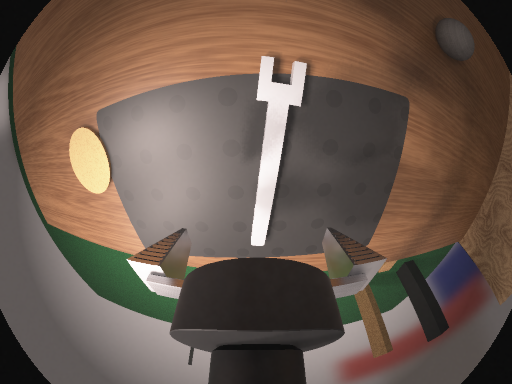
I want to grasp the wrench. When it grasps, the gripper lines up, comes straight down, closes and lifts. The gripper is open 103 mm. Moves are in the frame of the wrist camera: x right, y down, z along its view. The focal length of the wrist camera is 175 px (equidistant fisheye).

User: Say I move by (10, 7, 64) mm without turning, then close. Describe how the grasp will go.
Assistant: The fingers miss it, and close on air.

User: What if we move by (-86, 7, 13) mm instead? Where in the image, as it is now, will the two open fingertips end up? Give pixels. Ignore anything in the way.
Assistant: (121, 232) and (214, 241)

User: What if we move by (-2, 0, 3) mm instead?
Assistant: (188, 235) and (320, 235)

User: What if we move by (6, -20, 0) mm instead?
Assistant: (195, 210) and (332, 209)

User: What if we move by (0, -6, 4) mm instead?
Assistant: (190, 227) and (322, 226)

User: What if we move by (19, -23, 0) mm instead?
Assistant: (212, 207) and (347, 205)

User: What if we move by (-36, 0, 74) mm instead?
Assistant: (184, 219) and (270, 221)

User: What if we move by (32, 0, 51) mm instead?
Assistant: (237, 225) and (334, 222)
